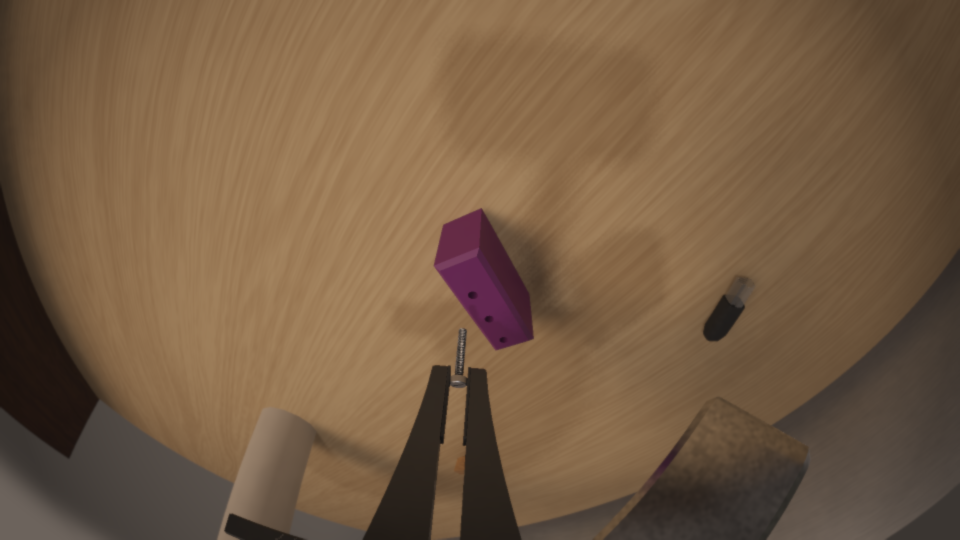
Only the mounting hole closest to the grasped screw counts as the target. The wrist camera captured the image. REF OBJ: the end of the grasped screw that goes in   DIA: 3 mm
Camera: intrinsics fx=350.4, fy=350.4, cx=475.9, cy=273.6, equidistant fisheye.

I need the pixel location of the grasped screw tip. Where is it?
[462, 329]
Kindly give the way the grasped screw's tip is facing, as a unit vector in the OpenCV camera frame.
[0.06, -0.76, 0.65]
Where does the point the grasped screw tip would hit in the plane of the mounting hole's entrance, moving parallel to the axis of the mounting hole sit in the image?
[466, 296]
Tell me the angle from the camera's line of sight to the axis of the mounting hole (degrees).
42°
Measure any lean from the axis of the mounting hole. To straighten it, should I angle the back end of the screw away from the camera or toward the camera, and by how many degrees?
Toward the camera, 11 degrees
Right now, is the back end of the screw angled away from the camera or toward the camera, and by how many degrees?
Away from the camera, 11 degrees
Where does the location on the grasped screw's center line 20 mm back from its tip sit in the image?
[458, 383]
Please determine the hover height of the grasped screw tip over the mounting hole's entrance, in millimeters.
17.1 mm
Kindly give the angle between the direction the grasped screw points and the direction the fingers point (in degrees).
11°
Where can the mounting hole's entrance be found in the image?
[472, 295]
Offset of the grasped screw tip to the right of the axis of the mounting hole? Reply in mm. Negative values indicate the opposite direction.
-2.5
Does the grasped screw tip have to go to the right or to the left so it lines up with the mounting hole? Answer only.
Right
